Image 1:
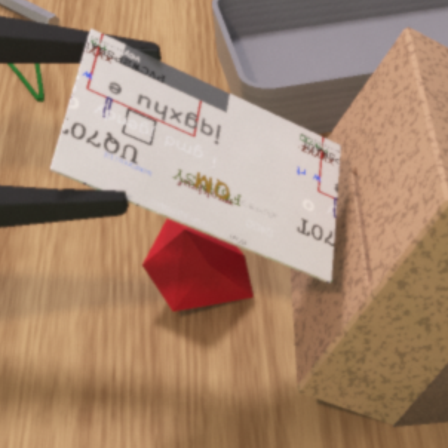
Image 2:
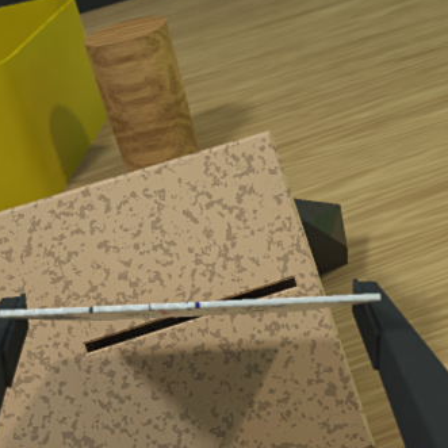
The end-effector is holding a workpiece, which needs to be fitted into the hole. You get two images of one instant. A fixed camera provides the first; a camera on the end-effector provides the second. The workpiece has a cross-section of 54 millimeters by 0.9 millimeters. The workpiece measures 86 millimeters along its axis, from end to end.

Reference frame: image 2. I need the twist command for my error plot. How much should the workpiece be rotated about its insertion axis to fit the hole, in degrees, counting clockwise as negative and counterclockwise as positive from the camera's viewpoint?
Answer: 15°
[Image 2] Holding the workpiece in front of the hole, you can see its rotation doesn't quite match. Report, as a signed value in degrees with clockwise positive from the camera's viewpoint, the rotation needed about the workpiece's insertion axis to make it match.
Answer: -15 degrees
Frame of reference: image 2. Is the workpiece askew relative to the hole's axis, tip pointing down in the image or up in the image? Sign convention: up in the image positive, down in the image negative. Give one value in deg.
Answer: -1
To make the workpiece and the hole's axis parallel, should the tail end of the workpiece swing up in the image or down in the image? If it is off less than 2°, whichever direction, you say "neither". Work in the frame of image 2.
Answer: neither
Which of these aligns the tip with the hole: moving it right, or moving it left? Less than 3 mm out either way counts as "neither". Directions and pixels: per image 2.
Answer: neither
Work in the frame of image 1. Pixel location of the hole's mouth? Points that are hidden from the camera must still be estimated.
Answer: [360, 222]
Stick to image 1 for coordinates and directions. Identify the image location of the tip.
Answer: [335, 211]
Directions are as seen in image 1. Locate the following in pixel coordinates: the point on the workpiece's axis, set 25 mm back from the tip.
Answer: [265, 180]
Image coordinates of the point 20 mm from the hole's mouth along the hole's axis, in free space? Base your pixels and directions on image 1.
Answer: [305, 198]
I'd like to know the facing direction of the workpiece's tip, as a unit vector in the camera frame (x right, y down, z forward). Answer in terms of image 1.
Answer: [0.82, 0.38, 0.44]
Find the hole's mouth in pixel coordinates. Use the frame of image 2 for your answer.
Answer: [192, 315]
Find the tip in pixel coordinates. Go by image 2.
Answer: [191, 314]
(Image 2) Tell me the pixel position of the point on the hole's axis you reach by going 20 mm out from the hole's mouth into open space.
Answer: [191, 315]
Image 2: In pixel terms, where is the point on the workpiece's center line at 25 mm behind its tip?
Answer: [191, 312]
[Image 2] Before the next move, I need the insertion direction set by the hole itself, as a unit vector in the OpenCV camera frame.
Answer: [-0.02, 0.21, 0.98]
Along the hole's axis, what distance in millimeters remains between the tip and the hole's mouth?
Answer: 9 mm
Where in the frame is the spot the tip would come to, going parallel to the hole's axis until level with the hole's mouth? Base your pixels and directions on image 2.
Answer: [191, 314]
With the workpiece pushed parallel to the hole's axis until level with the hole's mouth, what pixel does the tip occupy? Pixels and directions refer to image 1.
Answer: [361, 222]
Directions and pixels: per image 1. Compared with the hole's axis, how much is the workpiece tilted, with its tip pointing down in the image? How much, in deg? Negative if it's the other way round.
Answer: +1
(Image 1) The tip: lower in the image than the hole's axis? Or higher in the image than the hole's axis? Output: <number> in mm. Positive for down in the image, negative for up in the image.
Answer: 0
